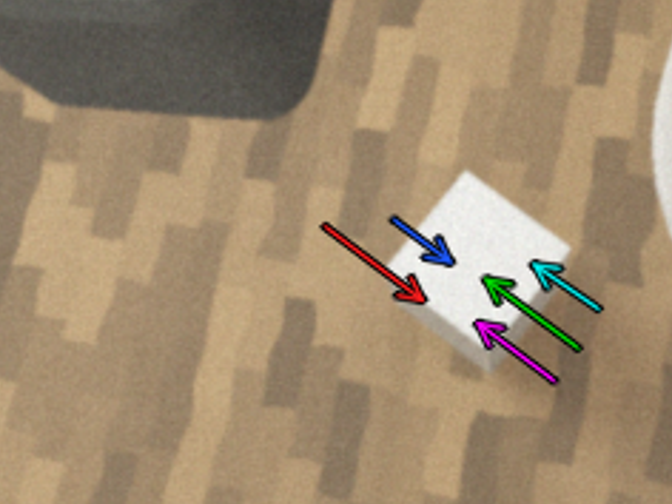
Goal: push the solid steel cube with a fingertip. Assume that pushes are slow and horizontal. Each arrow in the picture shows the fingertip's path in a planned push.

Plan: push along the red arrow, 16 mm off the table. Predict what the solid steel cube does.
It slides, and turns counterclockwise by about 25° (seen from above).
